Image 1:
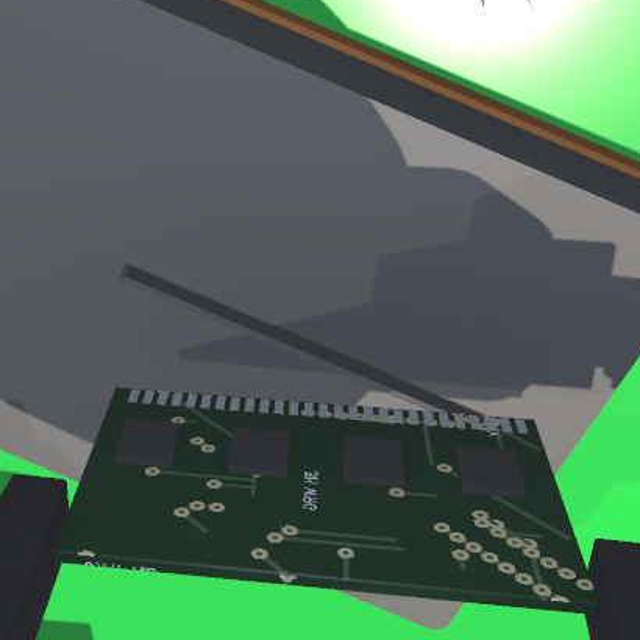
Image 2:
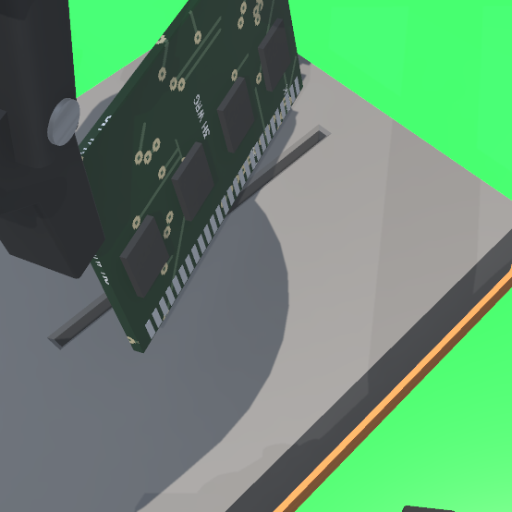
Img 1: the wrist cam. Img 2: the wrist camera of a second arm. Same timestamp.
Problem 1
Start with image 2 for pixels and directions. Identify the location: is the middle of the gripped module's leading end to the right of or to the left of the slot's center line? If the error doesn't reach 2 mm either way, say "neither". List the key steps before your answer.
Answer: Leading end at [227, 205], slot at [200, 227]
Gap along the axis ≈ 6.4 mm
Pushed straight in, it lands at [231, 229]
Its miss has a component of 29.8 px right
Scale that way ≈ 6.24 px/mm
Offset = 29.8 / 6.24 = 4.8 mm
=> right

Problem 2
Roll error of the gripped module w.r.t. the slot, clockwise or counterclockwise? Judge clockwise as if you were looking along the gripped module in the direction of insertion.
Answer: counterclockwise

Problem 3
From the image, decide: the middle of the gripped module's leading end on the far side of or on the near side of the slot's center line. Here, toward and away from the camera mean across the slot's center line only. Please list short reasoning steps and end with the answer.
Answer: Image 2: leading end at [227, 205], slot at [200, 227]
Image 1: leading end at [319, 407], slot at [312, 351]
Let g be the gap along the axis, d the offset away from image 2's camera, and s the offset to the right in image 2
s ≈ 4.8 mm
In image 2 it looks 2.4 mm out along the axis: 0.6 g + 0.8 d - 0.02 s = 2.4
In image 1 it looks 7.5 mm out along the axis: 0.53 g - 0.5 d + 0.69 s = 7.5
Solving: g = 6.4 mm, d = -1.6 mm
=> near side

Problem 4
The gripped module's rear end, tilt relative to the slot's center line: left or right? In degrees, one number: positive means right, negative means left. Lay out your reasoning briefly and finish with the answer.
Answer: Leading end at [227, 205]
30 mm back along its center line: [186, 64]
If it were straight, that would be at [202, 72]
The difference has a component of 14.3 px left
At about 7.59 px/mm, that's 14.3 / 7.59 = 1.9 mm
Its rear end leans asin(1.9 / 30) = 4° that way, so its leading end points right
=> -4

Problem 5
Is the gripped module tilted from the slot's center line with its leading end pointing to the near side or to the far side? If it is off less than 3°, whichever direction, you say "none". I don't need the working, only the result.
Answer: near side

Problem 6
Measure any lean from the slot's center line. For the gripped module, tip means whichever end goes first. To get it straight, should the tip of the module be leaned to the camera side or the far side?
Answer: Lean it 4° to the far side.
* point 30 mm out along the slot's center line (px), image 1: [303, 488]
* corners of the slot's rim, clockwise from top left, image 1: [132, 269], [497, 423], [491, 433], [127, 279]
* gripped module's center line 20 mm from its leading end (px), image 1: [318, 490]
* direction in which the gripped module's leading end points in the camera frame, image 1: [0.13, -0.32, 0.94]
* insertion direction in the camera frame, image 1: [0.15, -0.40, 0.90]
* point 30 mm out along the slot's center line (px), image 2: [172, 102]
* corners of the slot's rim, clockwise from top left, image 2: [55, 335], [316, 129], [324, 135], [63, 342]
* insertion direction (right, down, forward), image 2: [-0.06, 0.58, 0.81]
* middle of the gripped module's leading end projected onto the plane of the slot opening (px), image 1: [321, 381]

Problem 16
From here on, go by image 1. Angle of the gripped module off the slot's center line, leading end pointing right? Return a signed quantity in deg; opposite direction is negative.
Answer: -1
